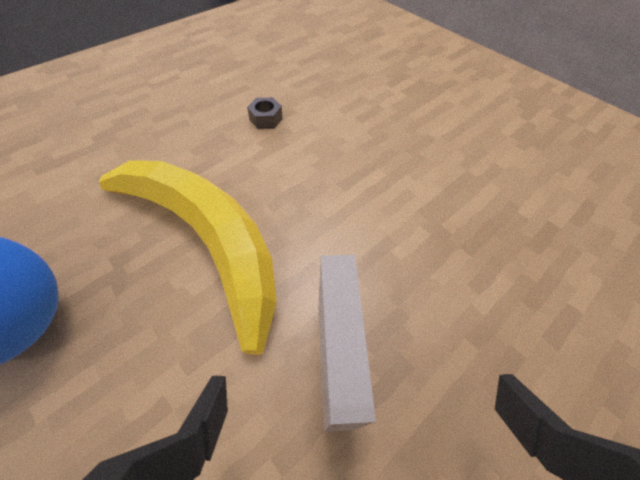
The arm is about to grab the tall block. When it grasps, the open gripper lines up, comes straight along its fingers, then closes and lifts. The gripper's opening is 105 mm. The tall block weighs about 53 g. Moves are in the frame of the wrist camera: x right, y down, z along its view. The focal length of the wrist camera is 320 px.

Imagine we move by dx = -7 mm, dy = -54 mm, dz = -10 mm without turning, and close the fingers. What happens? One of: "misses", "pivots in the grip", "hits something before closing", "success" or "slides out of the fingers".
misses
